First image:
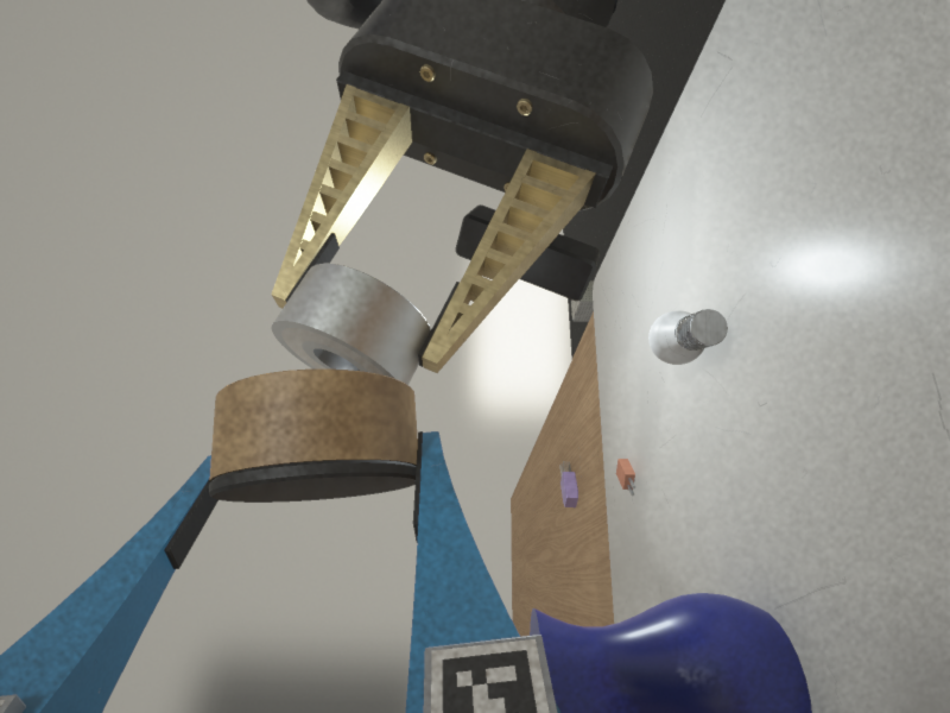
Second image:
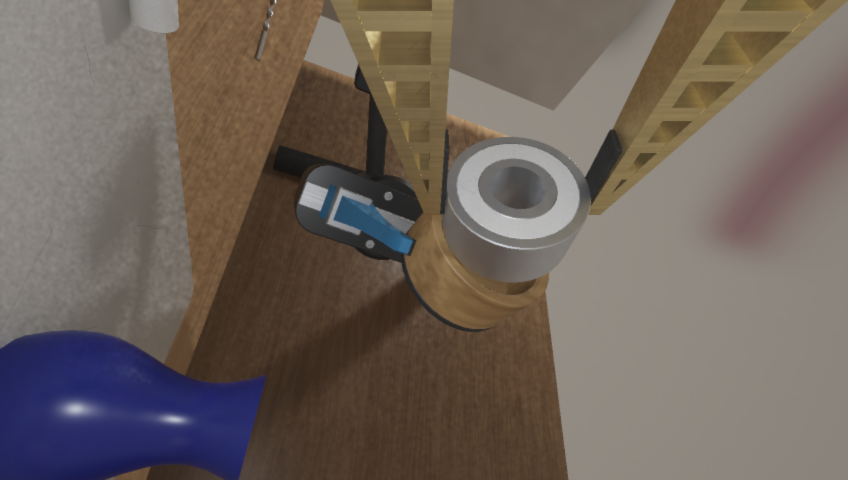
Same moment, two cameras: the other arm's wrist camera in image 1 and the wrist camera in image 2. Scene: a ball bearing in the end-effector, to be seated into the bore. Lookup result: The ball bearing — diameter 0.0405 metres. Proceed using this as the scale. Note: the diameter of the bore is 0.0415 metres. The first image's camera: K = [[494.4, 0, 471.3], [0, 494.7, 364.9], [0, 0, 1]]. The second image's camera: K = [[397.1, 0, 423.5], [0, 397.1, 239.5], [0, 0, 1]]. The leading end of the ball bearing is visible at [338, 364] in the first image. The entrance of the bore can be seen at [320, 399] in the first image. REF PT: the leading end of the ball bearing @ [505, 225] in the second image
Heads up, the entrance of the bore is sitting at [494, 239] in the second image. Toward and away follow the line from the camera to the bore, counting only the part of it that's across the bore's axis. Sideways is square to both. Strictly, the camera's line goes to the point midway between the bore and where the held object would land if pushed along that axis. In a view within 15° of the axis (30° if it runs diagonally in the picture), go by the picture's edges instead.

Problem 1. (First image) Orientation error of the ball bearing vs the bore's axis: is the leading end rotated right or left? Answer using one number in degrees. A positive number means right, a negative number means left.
-29.2
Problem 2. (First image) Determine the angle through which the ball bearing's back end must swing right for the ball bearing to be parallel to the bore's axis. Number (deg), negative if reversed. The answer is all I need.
-29.2
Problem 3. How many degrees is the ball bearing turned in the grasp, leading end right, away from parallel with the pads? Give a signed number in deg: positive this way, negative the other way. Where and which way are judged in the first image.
0.0
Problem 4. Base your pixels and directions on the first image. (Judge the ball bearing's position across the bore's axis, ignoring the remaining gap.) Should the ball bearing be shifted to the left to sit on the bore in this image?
Yes
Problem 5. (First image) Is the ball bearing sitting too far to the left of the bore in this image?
No
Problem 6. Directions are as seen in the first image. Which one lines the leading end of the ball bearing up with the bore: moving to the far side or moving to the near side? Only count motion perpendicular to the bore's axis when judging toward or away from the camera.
near side
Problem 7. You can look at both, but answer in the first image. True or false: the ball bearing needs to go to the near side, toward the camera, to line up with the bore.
True
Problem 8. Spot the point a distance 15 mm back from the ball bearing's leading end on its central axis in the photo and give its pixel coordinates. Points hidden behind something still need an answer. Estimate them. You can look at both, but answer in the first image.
[363, 321]
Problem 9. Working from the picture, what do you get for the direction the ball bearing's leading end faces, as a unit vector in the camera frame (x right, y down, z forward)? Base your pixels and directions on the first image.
[-0.39, 0.84, -0.38]
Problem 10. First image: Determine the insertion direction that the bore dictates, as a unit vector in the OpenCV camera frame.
[0.10, 0.94, -0.32]
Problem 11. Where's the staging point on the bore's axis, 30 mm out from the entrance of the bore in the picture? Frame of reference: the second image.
[556, 186]
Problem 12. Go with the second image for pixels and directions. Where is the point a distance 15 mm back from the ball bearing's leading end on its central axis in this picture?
[514, 196]
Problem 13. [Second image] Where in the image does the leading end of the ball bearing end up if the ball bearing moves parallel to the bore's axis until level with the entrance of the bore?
[485, 242]
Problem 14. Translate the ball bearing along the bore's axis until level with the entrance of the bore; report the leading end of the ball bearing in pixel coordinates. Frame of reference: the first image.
[338, 400]
